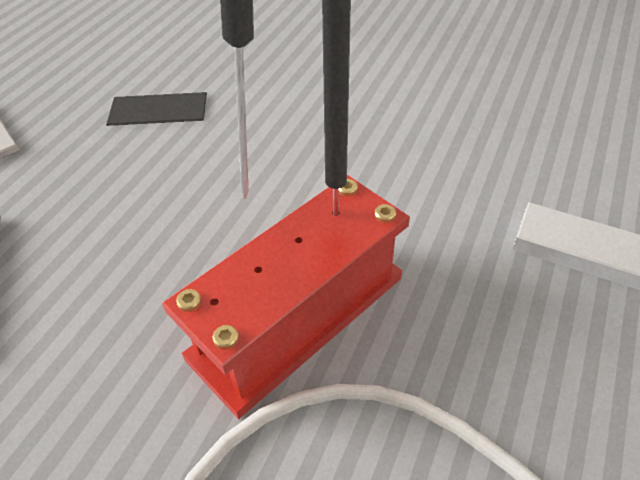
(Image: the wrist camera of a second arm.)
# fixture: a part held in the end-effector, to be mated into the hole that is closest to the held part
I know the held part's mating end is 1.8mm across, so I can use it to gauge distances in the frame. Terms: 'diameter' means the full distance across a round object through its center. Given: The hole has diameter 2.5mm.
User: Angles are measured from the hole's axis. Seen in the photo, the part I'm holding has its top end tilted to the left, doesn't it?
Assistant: No

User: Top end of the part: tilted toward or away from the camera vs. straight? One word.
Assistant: away

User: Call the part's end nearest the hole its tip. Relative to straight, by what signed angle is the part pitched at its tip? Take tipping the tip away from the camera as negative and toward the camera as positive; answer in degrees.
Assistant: +7.8°
